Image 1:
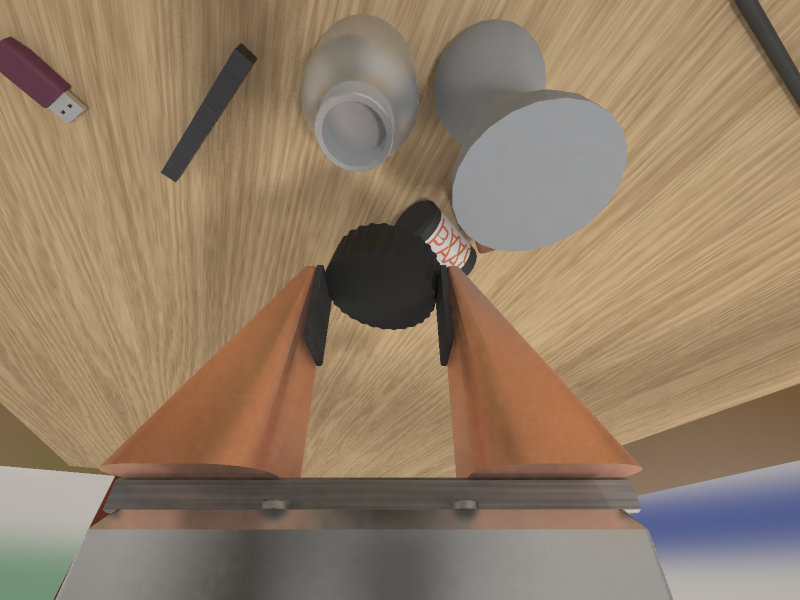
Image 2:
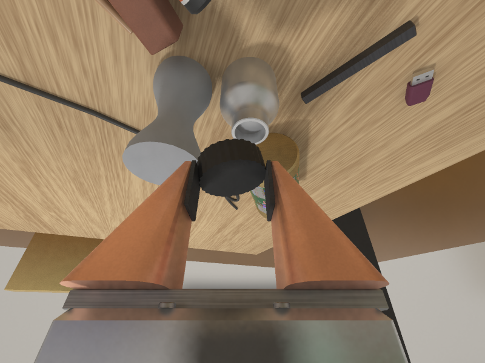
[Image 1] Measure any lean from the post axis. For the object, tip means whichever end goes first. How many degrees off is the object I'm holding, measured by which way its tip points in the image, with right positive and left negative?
11°

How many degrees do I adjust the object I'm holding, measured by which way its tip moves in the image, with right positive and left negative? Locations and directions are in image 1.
-11°

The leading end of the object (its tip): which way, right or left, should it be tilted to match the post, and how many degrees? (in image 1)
Left, 11°

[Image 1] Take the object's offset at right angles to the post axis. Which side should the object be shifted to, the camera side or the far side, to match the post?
The camera side, 20.6 mm.

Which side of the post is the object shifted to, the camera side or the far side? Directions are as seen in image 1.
The far side, 20.6 mm.

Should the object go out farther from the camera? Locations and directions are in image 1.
No

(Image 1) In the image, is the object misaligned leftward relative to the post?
No
